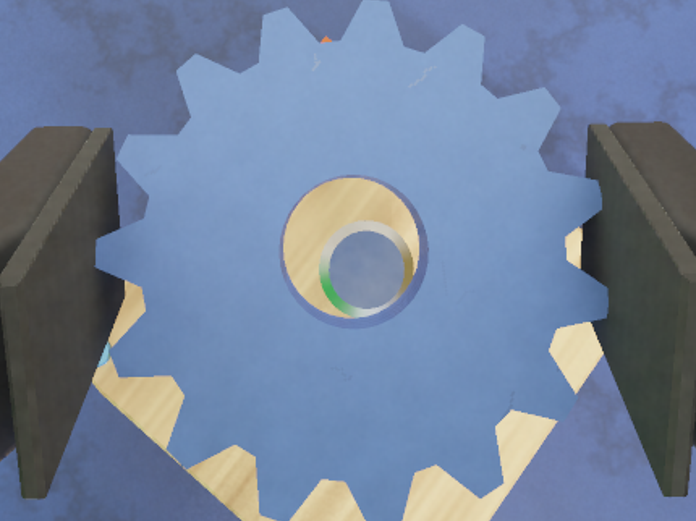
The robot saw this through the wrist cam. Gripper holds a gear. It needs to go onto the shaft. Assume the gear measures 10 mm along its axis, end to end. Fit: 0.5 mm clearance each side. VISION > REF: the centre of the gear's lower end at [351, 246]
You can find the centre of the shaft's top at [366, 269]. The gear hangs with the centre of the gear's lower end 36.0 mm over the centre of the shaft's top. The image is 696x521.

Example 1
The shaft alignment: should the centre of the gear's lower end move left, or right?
right

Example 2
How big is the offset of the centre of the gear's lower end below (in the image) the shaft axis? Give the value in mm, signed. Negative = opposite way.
-3

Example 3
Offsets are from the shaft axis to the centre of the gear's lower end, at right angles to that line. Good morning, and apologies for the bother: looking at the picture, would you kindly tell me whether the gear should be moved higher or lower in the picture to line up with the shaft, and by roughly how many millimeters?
Lower, by 3 mm

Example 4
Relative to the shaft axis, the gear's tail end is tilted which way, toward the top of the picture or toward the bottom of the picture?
down
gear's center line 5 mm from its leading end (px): [352, 248]
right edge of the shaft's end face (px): [404, 269]
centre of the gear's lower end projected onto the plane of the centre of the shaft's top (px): [350, 248]
